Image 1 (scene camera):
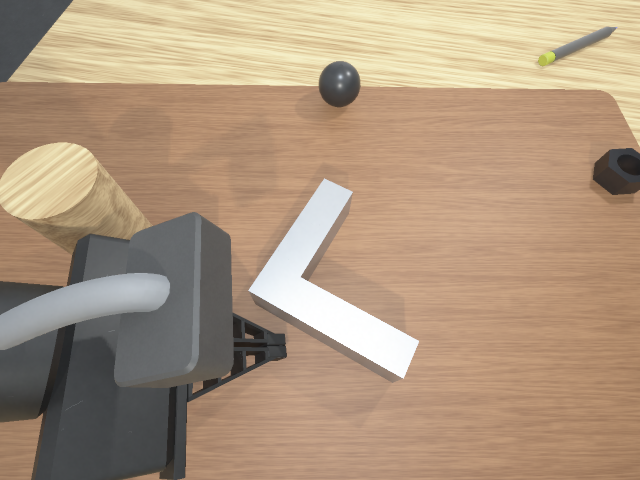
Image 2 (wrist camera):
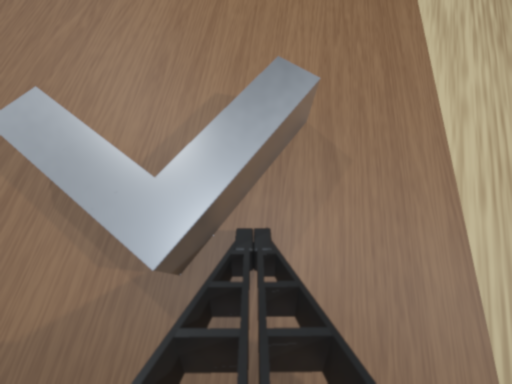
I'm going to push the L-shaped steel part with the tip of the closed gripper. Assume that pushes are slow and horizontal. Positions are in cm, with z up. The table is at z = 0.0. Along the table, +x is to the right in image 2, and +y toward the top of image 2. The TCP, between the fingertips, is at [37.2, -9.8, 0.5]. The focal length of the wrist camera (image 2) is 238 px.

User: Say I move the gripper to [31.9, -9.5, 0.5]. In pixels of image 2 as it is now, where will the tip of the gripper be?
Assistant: [148, 232]

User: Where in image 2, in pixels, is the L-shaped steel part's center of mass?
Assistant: [173, 163]

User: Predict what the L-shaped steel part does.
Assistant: It slides, and turns clockwise by about 20° (seen from above).
